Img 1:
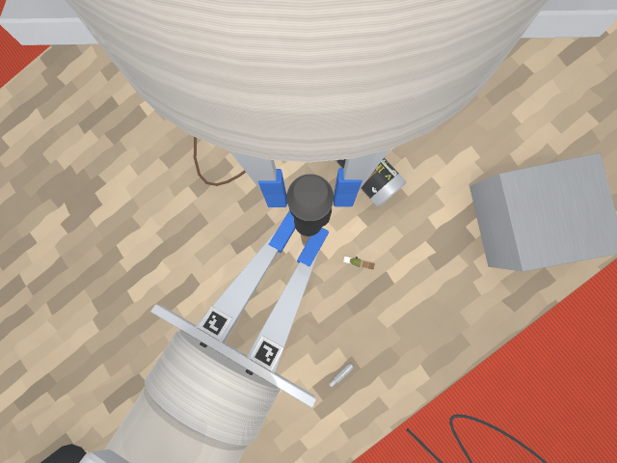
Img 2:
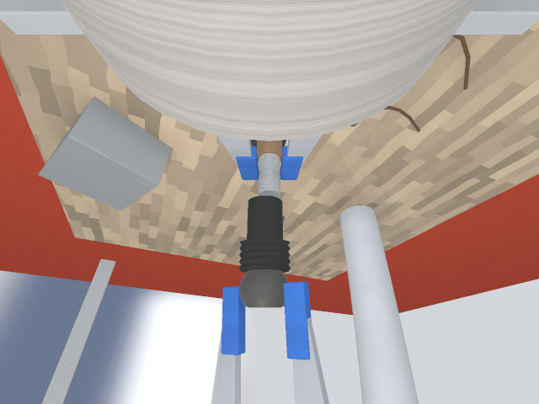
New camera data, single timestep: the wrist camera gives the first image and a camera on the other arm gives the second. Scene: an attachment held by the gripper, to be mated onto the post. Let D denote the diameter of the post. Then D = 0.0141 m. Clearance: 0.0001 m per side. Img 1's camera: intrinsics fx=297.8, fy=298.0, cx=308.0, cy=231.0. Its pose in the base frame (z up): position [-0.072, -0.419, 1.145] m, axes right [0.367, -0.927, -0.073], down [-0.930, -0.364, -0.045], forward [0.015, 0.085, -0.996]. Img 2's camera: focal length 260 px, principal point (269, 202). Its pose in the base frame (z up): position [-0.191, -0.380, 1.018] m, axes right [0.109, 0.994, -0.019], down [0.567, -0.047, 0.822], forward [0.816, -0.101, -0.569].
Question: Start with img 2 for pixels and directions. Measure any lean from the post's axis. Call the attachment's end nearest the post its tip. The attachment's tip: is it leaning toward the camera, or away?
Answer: toward

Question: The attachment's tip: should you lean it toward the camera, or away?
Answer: away

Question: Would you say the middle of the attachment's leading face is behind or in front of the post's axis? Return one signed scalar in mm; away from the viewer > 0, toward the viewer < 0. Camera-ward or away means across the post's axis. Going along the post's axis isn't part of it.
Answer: -5.3

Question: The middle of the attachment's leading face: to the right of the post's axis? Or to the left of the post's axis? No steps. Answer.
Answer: left

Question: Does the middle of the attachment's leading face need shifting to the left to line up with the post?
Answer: no

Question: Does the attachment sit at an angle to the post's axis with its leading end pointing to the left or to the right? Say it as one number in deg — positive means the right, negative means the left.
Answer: 0
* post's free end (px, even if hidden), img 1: (308, 217)
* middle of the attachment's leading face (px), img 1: (308, 222)
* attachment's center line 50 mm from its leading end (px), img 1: (310, 197)
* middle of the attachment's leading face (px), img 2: (265, 201)
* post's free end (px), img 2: (269, 195)
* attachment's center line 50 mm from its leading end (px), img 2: (264, 289)
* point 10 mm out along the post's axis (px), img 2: (269, 210)
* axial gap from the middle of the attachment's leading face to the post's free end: 7.0 mm
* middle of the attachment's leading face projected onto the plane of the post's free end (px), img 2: (265, 191)
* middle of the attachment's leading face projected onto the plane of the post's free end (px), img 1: (308, 224)
